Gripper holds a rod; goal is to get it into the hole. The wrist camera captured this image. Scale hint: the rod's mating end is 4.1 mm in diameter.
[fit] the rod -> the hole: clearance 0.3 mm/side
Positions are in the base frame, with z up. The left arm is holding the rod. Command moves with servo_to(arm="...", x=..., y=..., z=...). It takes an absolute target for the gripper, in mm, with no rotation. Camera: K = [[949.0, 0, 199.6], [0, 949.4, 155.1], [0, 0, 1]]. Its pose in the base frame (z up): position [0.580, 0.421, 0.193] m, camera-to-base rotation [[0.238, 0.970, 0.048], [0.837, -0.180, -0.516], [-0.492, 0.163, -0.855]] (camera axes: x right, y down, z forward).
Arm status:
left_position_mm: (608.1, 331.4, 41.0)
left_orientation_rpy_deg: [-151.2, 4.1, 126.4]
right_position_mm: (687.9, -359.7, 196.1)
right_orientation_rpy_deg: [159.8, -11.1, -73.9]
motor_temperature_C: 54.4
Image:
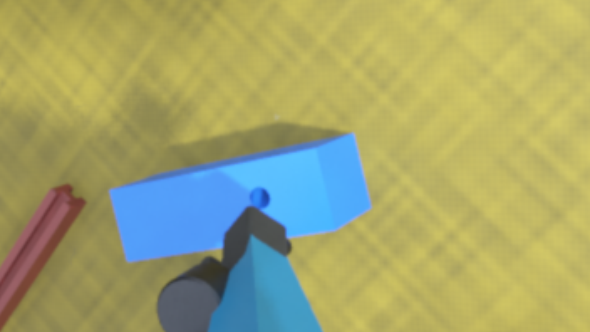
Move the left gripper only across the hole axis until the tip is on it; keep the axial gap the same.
servo_to(arm="left", x=597.6, y=328.6, z=41.0)
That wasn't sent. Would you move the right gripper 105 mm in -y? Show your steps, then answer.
Now at (687.9, -359.7, 196.1)
Move by (0.0, -105.0, 0.0)
x: 687.9 + 0.0 = 687.9
y: -359.7 - 105.0 = -464.7
z: 196.1 + 0.0 = 196.1
Answer: servo_to(arm="right", x=687.9, y=-464.7, z=196.1)
